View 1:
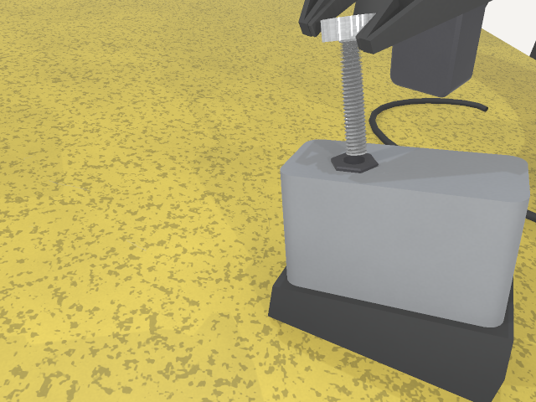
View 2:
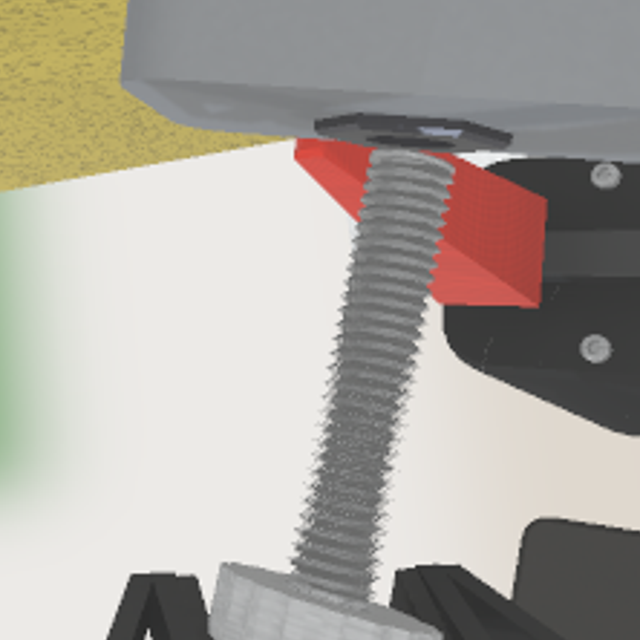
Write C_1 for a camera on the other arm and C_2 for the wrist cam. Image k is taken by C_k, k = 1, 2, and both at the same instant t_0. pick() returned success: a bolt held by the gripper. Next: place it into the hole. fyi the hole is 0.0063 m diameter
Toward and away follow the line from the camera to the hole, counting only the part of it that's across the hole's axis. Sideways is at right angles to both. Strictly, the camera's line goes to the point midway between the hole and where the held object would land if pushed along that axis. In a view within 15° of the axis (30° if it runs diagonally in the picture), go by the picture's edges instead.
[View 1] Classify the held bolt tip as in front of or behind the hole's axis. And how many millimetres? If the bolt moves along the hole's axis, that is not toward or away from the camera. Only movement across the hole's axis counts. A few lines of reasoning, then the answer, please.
View 1: tip at (356, 153), hole at (354, 159)
View 2: tip at (412, 159), hole at (409, 142)
Let g be the gap along the axis, d the offset away from view 1's camera, and s the offset to the right in view 1
s ≈ 0.6 mm
In view 1 it looks 1.8 mm out along the axis: 0.92 g + 0.4 d = 1.8
In view 2 it looks 1.2 mm out along the axis: 0.99 g - 0.11 d - 0.03 s = 1.2
Solving: g = 1.4 mm, d = 1.3 mm
Answer: behind, 1.3 mm
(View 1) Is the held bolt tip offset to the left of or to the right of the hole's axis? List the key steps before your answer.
Tip at (356, 153), hole at (354, 159)
Gap along the axis ≈ 1.4 mm
Pushed straight in, it lands at (356, 157)
Its miss has a component of 2.4 px to the right
Scale that way ≈ 3.63 px/mm
Offset = 2.4 / 3.63 = 0.7 mm
Answer: right
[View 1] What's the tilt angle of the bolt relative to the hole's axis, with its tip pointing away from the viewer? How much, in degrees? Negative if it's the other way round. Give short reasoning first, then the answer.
If it were straight, the bolt would be seen about 67° from end-on
It's seen about 76° from end-on
Its tail end leans 76 - 67 = 9° away from the viewer, so its tip points toward the viewer
Answer: -9
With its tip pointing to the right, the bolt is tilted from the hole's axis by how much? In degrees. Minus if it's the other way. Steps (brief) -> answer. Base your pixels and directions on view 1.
Tip at (356, 153)
30 mm back along its center line: (350, 40)
If it were straight, that would be at (358, 41)
The difference has a component of 8.6 px to the left
At about 3.99 px/mm, that's 8.6 / 3.99 = 2.2 mm
Its tail end leans asin(2.2 / 30) = 4° that way, so its tip points to the right
Answer: 4
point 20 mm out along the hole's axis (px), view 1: (355, 88)
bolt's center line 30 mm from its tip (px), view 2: (329, 589)
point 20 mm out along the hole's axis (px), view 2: (390, 421)
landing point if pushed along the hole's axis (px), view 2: (413, 140)
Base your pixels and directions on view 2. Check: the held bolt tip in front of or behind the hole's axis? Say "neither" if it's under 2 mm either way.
neither
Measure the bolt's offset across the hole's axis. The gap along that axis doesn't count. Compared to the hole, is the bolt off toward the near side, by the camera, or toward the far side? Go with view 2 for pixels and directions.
Toward the near side, 1.5 mm.
